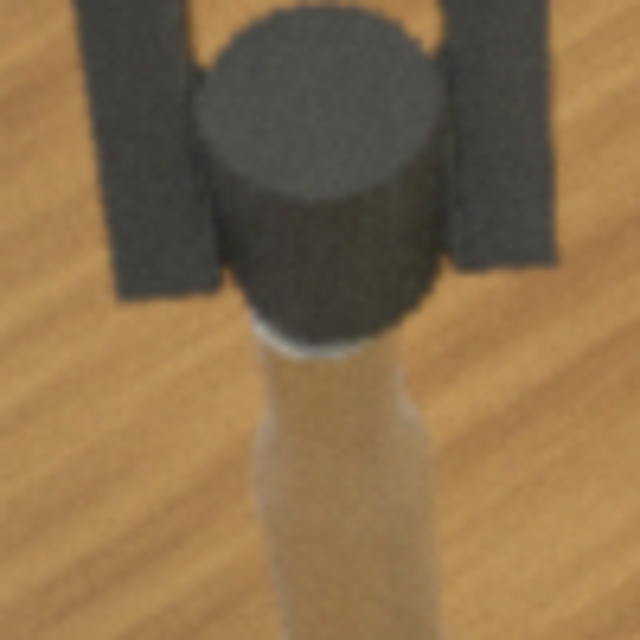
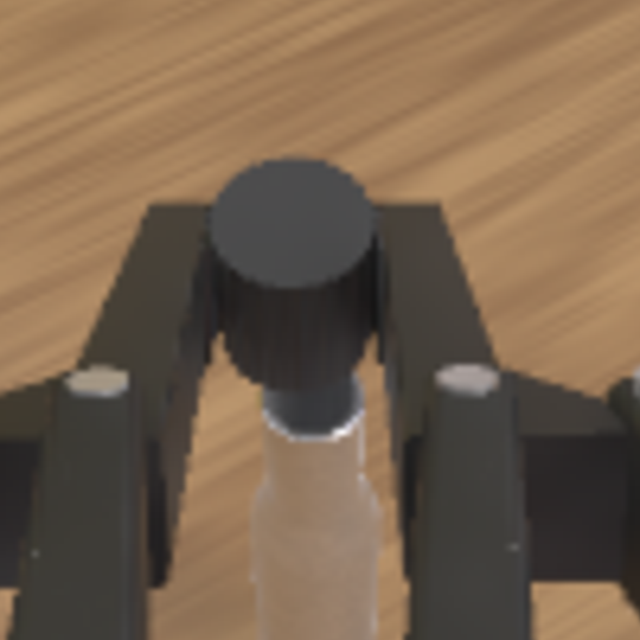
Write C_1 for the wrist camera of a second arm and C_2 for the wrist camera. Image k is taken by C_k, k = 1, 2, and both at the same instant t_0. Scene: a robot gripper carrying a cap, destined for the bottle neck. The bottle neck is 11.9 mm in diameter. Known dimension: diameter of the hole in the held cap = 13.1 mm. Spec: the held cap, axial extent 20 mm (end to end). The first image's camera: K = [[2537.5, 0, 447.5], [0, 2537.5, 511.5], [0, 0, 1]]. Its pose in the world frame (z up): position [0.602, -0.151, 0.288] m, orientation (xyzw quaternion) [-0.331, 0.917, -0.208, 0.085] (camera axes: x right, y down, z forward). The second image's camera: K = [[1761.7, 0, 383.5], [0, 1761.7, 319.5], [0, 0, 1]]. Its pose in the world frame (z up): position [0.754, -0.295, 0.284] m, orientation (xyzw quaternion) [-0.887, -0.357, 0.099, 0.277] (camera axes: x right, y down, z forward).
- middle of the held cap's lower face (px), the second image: (296, 329)
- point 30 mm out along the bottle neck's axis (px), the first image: (294, 68)
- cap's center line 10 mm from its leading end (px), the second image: (294, 276)
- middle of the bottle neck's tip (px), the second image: (312, 395)
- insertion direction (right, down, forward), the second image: [-0.02, 0.56, 0.83]
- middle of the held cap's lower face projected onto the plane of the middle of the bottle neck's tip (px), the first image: (344, 315)
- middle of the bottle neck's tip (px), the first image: (321, 292)
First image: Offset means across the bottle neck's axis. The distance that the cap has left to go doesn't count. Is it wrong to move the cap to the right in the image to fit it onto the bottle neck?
Yes
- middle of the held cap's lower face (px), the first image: (336, 249)
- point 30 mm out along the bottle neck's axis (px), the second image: (309, 236)
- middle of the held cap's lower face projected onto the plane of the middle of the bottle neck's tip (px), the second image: (298, 378)
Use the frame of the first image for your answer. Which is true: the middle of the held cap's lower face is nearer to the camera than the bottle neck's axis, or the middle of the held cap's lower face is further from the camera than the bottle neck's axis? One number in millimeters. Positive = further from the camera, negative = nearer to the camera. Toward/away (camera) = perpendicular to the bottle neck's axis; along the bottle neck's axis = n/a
-2
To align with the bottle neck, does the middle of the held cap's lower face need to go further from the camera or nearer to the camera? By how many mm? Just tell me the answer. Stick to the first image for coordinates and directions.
2 mm further
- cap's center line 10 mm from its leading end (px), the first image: (328, 175)
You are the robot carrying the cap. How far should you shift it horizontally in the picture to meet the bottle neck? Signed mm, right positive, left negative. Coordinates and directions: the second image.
+2 mm
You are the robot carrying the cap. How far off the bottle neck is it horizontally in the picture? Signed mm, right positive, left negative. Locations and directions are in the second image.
-2 mm
